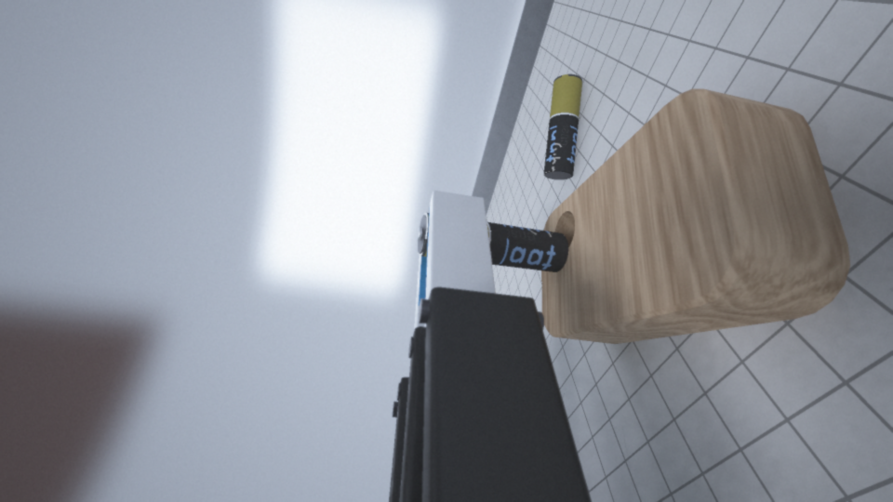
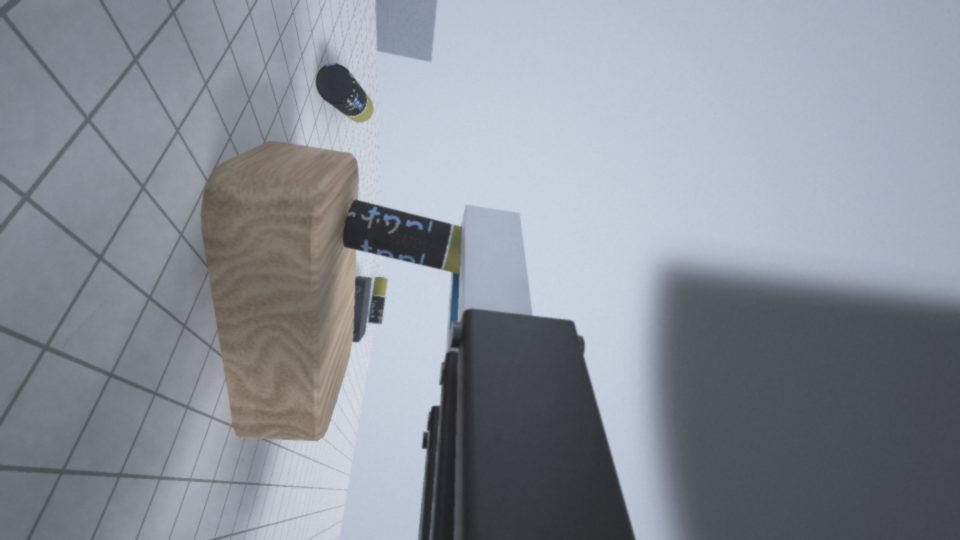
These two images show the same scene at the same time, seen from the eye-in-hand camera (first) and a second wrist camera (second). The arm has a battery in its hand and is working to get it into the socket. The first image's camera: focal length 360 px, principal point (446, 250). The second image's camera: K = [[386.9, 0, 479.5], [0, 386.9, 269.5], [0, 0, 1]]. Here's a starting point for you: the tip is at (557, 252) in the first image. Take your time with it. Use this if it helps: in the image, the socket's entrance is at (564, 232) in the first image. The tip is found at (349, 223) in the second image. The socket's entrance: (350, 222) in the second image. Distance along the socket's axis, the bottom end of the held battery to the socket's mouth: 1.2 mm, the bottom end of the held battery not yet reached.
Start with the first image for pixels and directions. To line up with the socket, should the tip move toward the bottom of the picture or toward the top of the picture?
Up
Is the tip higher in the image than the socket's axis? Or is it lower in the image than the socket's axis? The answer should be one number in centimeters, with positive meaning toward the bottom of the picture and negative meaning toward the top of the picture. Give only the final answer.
+0.76
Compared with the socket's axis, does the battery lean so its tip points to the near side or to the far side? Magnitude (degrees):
6° to the far side
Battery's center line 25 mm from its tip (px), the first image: (493, 243)
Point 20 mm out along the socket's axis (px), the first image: (510, 223)
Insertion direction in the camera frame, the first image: [0.98, 0.14, 0.14]
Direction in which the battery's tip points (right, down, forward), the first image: [0.96, 0.12, 0.25]
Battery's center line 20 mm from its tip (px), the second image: (417, 239)
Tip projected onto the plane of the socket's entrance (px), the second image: (345, 222)
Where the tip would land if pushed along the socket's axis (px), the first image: (561, 253)
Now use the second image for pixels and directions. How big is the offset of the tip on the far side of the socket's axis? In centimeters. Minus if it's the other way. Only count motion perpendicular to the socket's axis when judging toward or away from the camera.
-0.76
